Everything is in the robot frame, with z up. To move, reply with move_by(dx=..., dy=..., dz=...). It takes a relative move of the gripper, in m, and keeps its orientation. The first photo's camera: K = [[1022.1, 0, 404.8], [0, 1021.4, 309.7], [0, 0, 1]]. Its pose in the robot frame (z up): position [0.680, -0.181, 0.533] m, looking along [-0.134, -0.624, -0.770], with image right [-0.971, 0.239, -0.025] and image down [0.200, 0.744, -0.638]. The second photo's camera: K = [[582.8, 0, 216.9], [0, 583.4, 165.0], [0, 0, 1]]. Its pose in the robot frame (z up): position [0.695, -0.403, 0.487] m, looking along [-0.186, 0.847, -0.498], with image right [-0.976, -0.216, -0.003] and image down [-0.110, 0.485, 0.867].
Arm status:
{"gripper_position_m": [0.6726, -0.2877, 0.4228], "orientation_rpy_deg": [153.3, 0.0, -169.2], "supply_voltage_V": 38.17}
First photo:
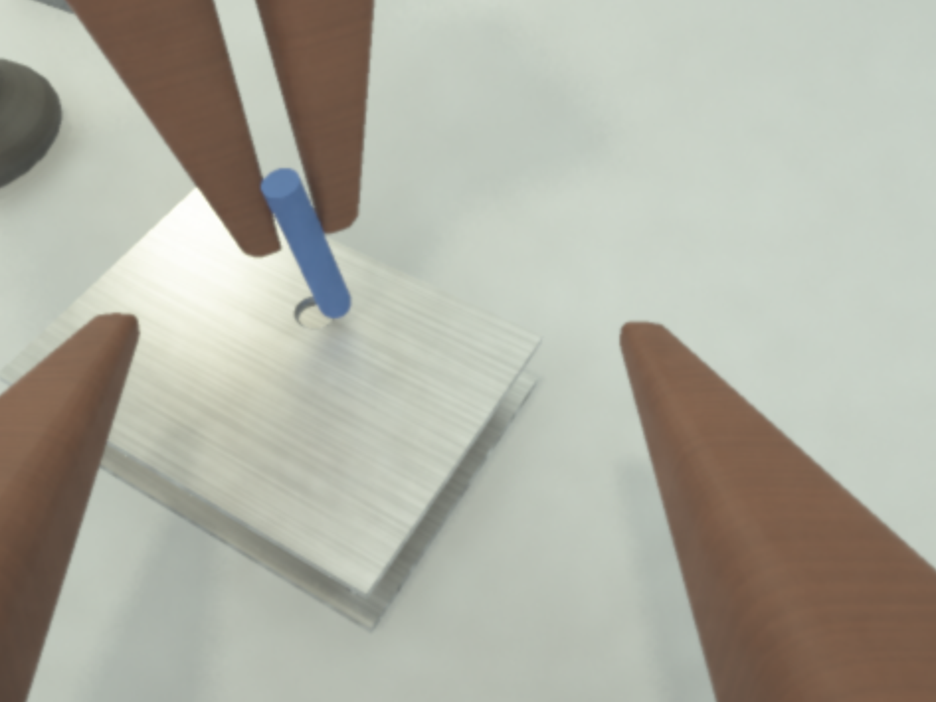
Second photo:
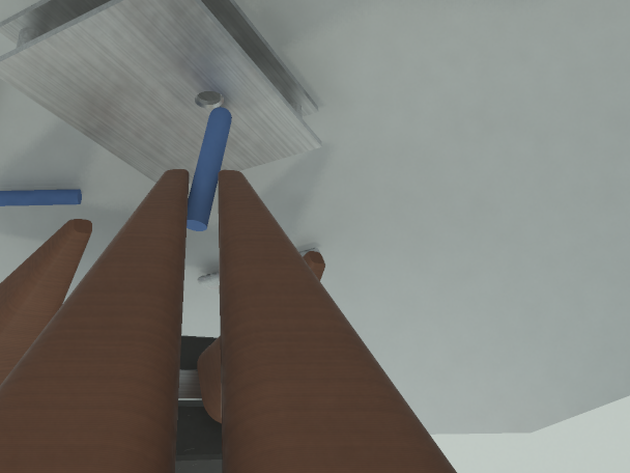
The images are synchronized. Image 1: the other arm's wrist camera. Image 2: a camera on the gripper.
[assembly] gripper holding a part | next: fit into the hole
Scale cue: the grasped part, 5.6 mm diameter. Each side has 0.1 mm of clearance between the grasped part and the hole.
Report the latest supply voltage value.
38.17 V

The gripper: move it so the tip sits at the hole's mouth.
move_by(dx=0.0037, dy=-0.0017, dz=-0.0011)
